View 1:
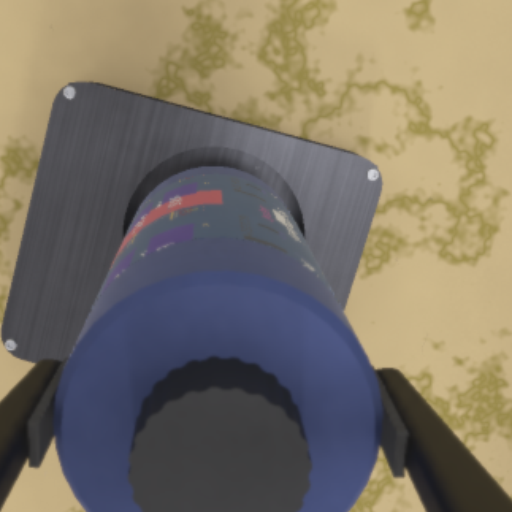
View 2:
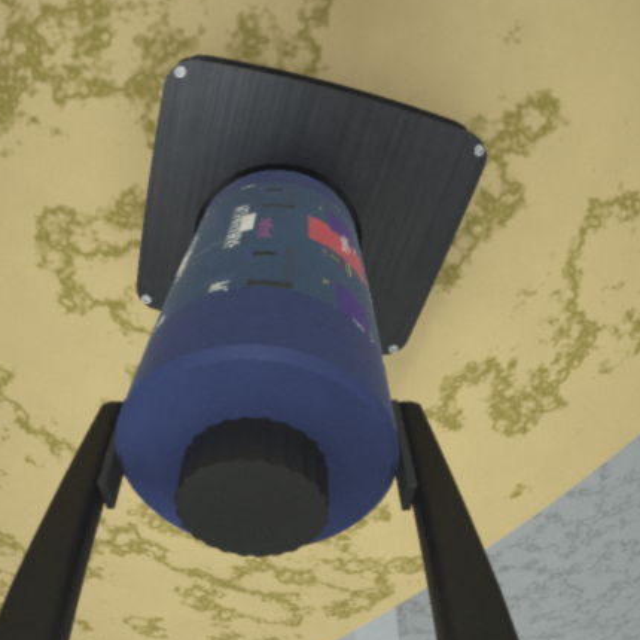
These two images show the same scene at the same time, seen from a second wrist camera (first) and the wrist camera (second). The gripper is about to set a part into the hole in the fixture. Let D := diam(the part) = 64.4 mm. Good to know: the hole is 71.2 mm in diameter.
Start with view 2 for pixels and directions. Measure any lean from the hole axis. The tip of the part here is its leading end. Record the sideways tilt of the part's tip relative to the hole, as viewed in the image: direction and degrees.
Right, 2°

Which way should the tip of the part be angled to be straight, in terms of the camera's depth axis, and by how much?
Toward the camera, 2°

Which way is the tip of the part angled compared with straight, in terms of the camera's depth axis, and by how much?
Away from the camera, 2°

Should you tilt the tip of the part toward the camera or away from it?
toward

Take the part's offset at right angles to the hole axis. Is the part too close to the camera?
Yes.
